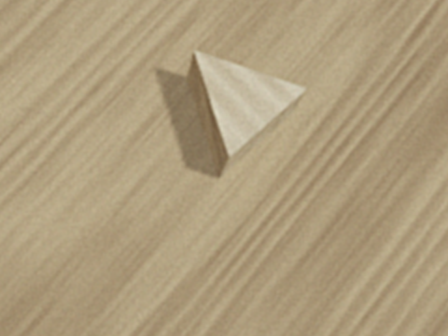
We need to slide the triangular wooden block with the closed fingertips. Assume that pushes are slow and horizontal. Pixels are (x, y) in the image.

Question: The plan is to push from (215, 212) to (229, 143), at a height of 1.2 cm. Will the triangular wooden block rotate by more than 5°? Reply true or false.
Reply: false
